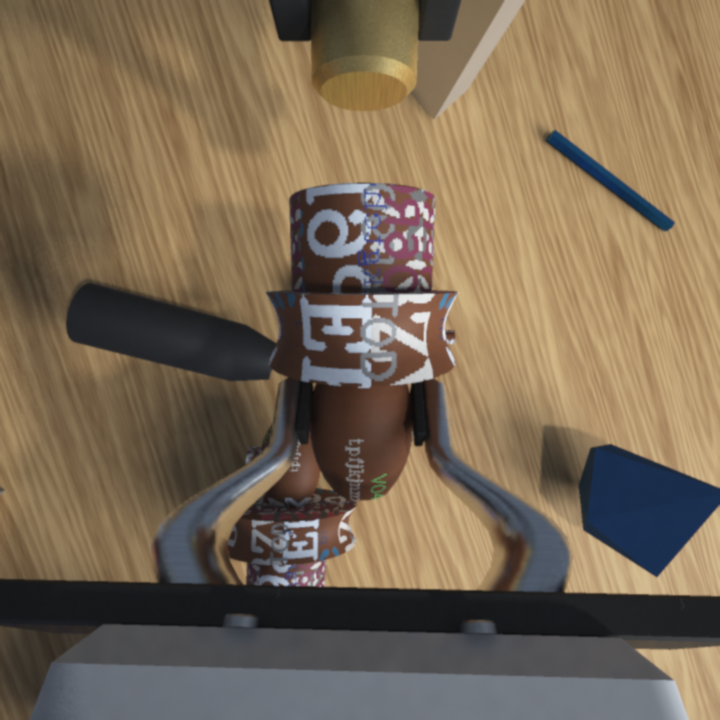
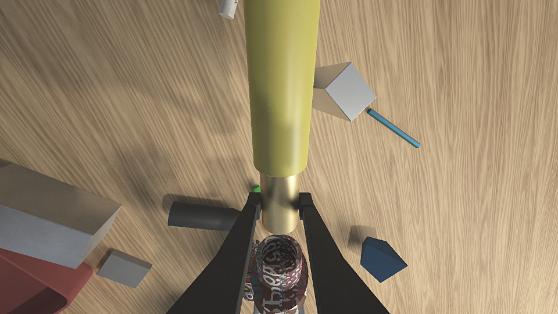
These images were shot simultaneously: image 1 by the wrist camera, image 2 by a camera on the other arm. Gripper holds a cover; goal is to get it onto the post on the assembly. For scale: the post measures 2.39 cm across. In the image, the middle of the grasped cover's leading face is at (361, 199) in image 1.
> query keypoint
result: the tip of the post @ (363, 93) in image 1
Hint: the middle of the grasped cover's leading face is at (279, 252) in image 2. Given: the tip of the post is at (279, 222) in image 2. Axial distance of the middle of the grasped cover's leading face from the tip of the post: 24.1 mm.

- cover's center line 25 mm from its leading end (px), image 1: (361, 309)
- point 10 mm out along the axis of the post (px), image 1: (363, 140)
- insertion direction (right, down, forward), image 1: [0.01, -0.98, -0.19]
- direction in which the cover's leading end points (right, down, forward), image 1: [0.00, -0.98, -0.19]
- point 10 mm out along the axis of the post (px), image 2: (279, 232)
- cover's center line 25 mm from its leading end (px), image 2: (279, 273)
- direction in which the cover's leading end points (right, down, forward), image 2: [0.00, -0.86, -0.51]
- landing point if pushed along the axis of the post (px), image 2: (279, 228)
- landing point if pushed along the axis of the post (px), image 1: (363, 82)
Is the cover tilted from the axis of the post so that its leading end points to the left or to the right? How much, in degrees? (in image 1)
0.6° left
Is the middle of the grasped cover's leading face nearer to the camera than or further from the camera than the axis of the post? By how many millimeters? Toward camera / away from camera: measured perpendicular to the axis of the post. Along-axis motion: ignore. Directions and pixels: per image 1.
5.4 mm nearer
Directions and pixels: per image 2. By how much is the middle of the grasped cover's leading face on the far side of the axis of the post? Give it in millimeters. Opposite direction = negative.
-5.4
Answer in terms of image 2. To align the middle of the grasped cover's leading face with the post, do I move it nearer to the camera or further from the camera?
further
